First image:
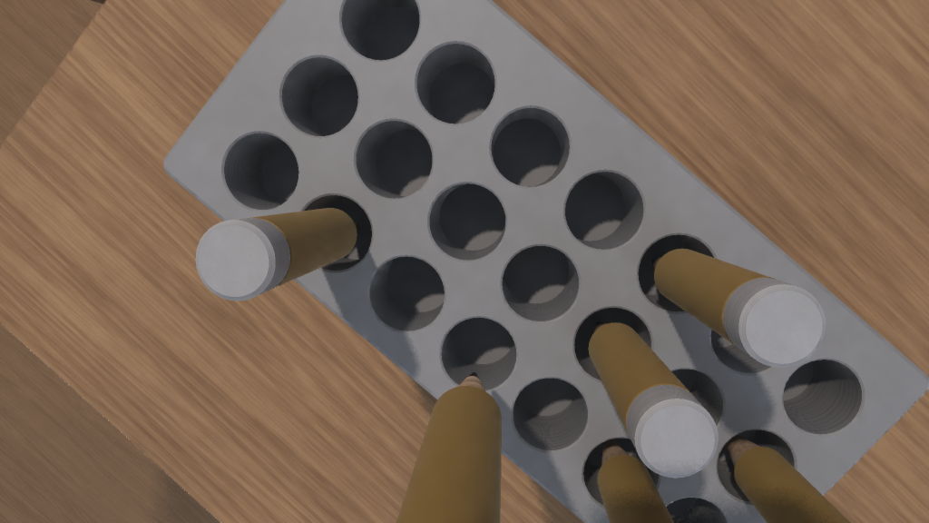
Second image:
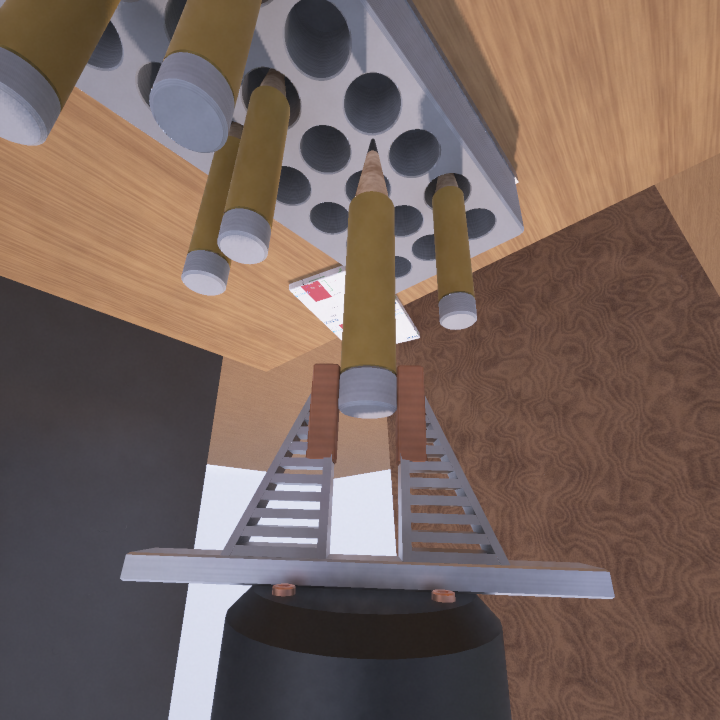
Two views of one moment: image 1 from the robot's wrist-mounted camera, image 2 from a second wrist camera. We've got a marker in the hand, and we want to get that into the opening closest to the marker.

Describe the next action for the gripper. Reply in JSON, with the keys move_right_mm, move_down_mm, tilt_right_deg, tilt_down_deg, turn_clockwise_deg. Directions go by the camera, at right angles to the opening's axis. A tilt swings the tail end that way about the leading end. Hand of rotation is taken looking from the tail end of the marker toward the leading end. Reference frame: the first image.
{"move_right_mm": 0.6, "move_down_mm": -0.3, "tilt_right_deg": 0, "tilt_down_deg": 0, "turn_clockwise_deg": 0}

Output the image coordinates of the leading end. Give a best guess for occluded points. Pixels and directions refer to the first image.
(474, 375)

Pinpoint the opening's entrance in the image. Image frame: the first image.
(478, 355)

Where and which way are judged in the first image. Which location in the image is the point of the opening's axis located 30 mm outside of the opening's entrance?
(474, 381)

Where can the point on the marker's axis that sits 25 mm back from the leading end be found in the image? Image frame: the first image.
(469, 402)

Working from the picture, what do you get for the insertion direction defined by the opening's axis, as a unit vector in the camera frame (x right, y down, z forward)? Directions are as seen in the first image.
[0.06, -0.11, 0.99]

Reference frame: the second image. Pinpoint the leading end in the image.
(372, 140)

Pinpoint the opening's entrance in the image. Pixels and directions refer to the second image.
(372, 106)

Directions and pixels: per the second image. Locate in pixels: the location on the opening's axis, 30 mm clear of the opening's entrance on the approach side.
(371, 153)

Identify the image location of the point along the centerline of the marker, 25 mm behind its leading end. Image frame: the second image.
(372, 184)

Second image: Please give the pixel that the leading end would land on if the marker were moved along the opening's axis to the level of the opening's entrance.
(373, 105)

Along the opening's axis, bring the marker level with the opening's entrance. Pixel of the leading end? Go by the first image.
(477, 355)
